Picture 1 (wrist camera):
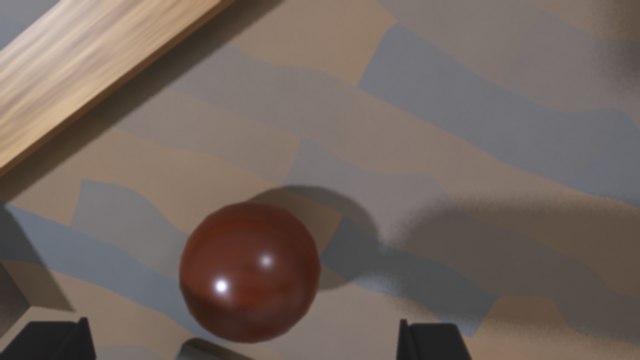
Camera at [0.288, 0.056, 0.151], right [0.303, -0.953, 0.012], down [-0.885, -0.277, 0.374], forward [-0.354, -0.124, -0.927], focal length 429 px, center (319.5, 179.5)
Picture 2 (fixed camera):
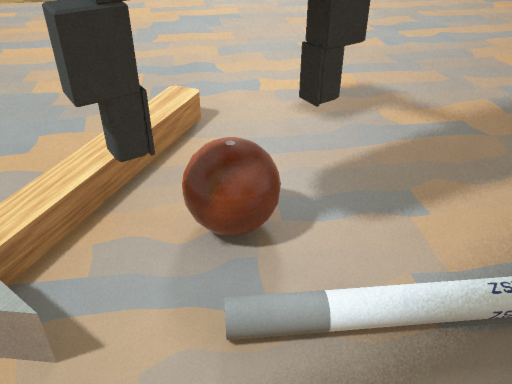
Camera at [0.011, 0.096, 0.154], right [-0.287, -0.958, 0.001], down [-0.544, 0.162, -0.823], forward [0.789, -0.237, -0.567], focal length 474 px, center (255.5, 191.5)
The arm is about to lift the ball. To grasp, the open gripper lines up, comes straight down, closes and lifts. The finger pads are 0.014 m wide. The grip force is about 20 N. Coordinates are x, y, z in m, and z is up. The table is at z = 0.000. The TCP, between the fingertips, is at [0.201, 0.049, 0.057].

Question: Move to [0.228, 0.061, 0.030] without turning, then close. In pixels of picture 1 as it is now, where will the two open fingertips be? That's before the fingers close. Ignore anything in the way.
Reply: [106, 198] and [379, 201]

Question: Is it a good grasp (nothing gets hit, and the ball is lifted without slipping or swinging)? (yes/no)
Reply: no
